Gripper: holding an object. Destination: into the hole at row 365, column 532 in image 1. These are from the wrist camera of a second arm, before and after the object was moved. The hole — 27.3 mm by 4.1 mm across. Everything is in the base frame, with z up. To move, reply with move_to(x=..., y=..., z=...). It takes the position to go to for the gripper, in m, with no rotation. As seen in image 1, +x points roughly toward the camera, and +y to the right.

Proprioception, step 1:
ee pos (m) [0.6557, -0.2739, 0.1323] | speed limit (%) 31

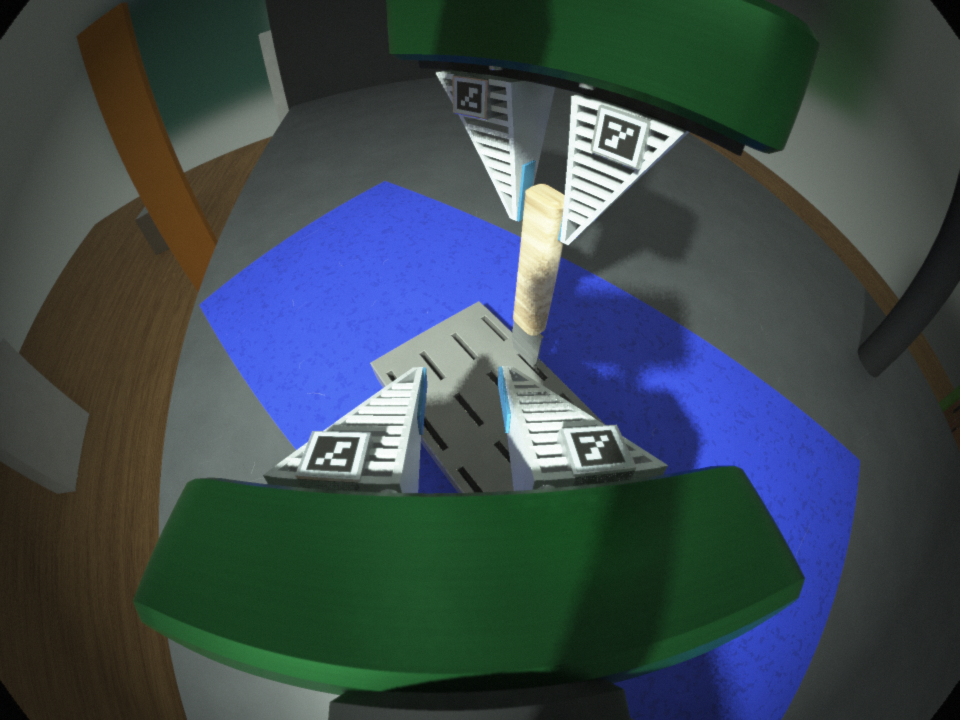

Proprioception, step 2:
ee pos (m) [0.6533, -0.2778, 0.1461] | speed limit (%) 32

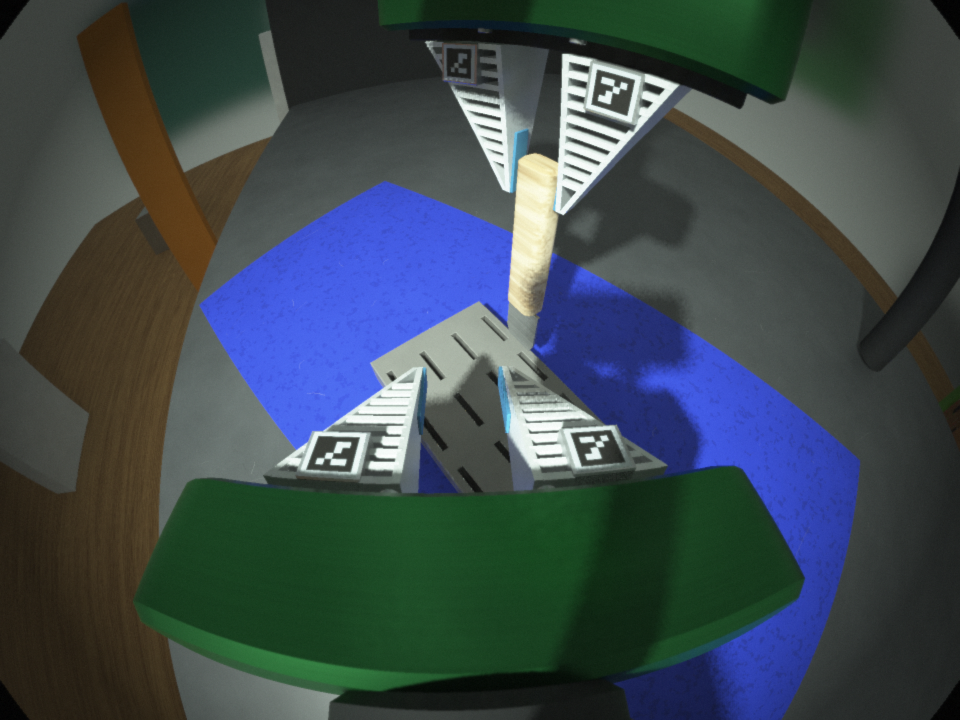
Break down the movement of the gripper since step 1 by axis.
[-0.0024, -0.0039, 0.0138]

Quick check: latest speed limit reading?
32%
